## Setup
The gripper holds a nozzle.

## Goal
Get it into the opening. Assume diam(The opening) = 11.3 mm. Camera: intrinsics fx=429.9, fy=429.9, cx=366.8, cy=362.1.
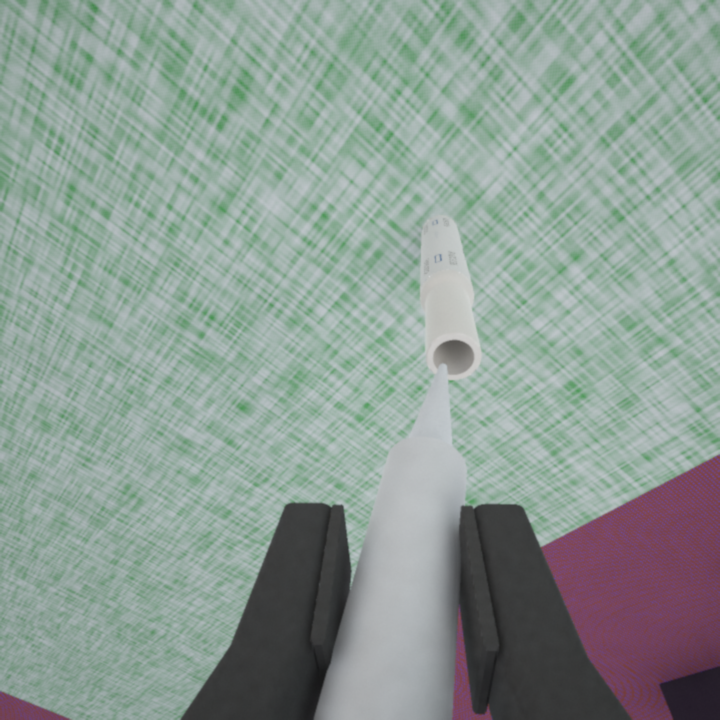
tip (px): [443, 367]
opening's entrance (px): [453, 357]
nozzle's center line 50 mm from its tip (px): [416, 521]
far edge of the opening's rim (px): [454, 375]
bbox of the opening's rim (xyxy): [432, 339, 474, 375]
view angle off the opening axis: 30.6°
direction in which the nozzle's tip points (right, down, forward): [0.23, -0.51, 0.83]
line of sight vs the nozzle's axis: 31.9°
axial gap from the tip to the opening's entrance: 5.1 mm
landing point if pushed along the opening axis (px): [442, 357]
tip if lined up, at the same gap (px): [454, 367]

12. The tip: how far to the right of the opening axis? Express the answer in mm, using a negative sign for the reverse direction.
-3.0

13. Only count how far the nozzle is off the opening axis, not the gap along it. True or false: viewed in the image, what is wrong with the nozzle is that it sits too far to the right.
False
